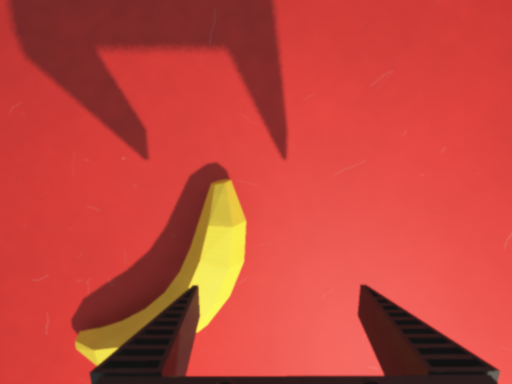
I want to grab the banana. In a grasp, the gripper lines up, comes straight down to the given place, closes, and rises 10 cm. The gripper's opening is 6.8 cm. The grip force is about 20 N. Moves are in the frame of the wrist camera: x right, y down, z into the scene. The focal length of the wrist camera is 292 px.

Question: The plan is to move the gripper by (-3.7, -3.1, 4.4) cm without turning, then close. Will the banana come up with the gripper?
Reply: Yes

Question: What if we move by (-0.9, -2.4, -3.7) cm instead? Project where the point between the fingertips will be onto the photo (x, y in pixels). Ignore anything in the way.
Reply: (258, 266)

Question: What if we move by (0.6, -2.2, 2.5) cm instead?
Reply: (286, 238)

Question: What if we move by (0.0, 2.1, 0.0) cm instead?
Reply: (279, 349)

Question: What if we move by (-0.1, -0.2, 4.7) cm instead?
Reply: (271, 266)

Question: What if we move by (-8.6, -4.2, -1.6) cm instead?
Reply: (51, 204)

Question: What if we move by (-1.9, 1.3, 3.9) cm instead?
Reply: (238, 298)
